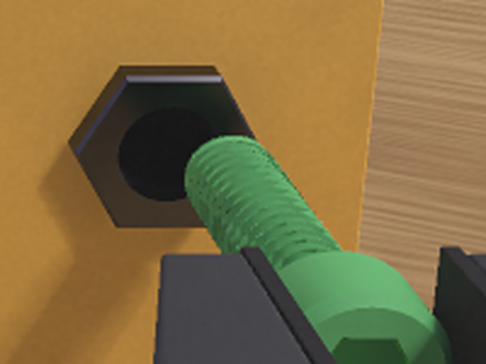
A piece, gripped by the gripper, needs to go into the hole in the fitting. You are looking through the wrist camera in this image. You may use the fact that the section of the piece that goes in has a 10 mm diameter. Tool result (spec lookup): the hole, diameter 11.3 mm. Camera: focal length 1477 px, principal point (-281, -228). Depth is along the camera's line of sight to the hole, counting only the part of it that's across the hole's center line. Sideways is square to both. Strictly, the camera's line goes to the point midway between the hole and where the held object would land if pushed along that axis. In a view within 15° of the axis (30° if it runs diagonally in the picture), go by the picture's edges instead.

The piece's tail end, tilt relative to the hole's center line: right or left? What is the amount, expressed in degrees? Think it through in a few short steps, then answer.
Leading end at (229, 175)
30 mm back along its center line: (341, 344)
If it were straight, that would be at (345, 344)
The difference has a component of 3.4 px left
At about 11.67 px/mm, that's 3.4 / 11.67 = 0.3 mm
Its tail end leans asin(0.3 / 30) = 1° that way, so its leading end points right
So: Left, 1 degree
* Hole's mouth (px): (169, 154)
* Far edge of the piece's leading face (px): (251, 209)
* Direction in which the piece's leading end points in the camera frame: [0.01, -0.22, 0.98]
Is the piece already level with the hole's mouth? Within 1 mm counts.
No
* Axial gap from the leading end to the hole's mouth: 5.2 mm
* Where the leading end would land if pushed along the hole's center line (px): (213, 152)
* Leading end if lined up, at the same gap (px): (183, 177)
